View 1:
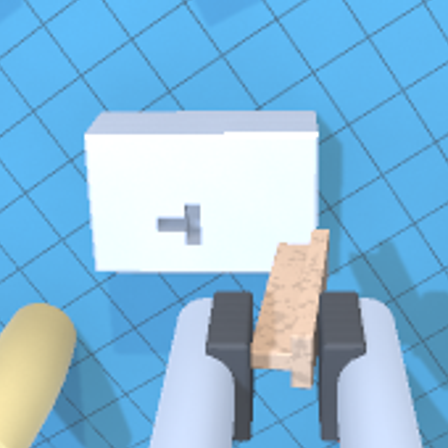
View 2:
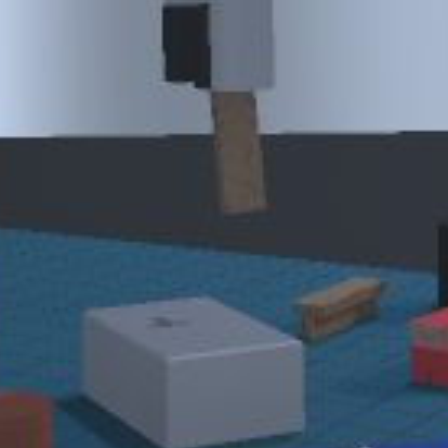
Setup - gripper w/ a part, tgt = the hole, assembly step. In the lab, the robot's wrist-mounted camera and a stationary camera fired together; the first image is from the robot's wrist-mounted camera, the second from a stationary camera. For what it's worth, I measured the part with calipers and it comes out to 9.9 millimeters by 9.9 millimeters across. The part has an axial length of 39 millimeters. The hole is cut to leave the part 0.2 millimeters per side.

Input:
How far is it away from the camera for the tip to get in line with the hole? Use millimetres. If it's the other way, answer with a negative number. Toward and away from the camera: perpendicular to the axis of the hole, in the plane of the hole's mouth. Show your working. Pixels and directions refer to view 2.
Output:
View 2: tip at (237, 211), hole at (162, 321)
View 1: tip at (303, 250), hole at (178, 224)
Let g be the gap along the axis, d the offset away from view 2's camera, and s the offset to the right in view 2
s ≈ 17.9 mm
In view 2 it looks 24.1 mm out along the axis: 0.97 g + 0.23 d = 24.1
In view 1 it looks 24.8 mm across the axis (right is positive): -0.99 d + 0.11 s = 24.8
Solving: g = 30.3 mm, d = -23.1 mm
So: 23.1

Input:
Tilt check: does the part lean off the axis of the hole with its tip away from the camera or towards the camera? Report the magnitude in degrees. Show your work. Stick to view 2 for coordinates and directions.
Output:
If it were straight, the part would be seen about 80° from end-on
It's seen about 85° from end-on
Its rear end leans 85 - 80 = 5° away from the camera, so its tip points towards the camera
So: towards, 5°
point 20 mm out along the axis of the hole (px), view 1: (168, 260)
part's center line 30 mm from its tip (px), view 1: (287, 331)
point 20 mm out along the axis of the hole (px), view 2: (161, 238)
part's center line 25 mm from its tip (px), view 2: (227, 101)
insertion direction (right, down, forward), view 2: [0.01, 1.00, -0.01]
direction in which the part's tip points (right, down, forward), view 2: [0.10, 0.99, -0.09]
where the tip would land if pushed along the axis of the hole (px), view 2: (239, 344)
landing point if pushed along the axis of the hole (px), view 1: (301, 196)
